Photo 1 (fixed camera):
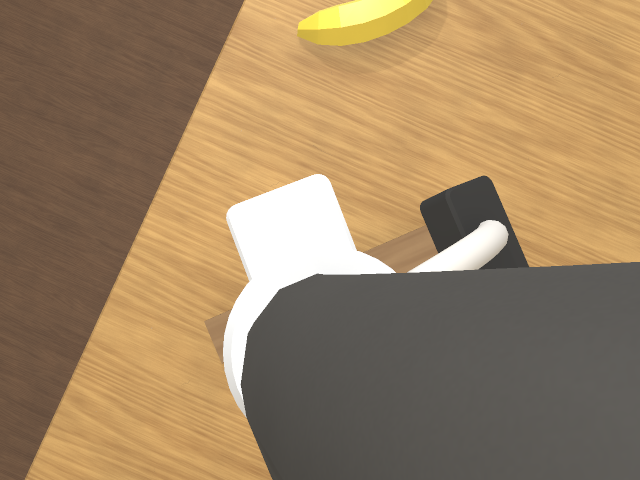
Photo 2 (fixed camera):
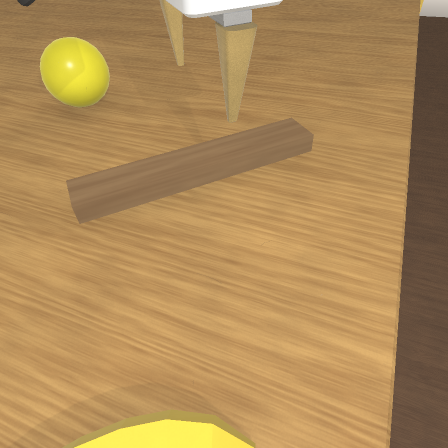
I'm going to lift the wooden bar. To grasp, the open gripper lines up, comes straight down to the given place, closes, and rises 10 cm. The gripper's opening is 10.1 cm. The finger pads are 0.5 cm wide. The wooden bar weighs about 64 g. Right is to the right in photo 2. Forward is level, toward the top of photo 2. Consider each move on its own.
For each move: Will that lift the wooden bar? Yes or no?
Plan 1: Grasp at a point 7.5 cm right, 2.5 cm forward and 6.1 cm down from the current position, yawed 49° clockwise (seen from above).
No
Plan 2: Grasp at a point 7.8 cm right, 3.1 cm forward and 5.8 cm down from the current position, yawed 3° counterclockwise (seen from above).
Yes
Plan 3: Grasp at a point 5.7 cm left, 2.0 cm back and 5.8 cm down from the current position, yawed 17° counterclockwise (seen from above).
Yes
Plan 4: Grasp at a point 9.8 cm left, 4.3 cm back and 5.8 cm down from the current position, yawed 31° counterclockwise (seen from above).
No
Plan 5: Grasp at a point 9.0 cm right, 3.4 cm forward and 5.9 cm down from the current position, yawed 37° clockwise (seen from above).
No
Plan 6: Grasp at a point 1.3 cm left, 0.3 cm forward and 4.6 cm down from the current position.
No
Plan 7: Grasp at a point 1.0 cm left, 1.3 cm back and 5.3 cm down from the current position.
Yes
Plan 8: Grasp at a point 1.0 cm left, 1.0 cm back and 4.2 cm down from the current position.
No
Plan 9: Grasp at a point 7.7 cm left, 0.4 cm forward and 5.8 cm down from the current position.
No
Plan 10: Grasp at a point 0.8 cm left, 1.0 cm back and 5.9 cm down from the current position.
Yes
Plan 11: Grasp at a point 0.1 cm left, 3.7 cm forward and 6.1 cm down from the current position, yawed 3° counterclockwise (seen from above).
No
